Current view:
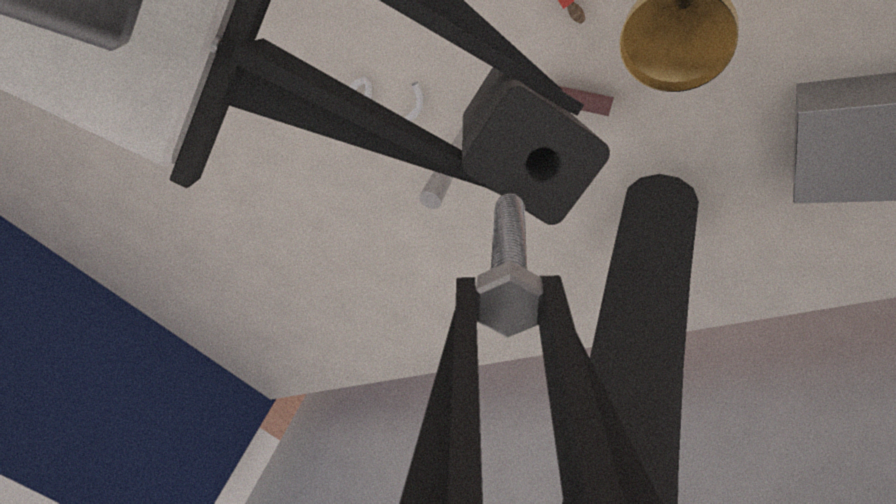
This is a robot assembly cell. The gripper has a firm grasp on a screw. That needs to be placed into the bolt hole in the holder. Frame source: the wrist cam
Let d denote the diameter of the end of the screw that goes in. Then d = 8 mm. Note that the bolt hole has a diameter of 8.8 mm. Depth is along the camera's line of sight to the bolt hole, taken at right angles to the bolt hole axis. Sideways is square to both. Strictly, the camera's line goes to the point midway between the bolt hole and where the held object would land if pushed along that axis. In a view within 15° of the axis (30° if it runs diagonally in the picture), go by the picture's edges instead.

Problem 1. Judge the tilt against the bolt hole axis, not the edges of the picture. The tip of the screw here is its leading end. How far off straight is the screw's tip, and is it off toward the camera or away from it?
4°, toward the camera
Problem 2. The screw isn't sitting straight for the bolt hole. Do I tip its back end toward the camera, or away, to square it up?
Toward
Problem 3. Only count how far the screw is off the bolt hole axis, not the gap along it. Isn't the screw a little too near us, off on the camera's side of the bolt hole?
No
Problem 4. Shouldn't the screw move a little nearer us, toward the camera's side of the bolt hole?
Yes
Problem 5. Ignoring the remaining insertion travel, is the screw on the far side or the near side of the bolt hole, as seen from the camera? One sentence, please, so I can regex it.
It is on the far side.
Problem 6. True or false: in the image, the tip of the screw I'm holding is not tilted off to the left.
True
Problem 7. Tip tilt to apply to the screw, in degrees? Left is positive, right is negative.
+6°
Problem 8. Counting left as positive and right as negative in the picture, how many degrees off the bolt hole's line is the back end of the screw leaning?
6°
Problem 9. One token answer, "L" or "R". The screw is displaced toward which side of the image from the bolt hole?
L
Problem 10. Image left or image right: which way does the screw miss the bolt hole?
Image left
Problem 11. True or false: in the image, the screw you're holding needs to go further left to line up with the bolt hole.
False
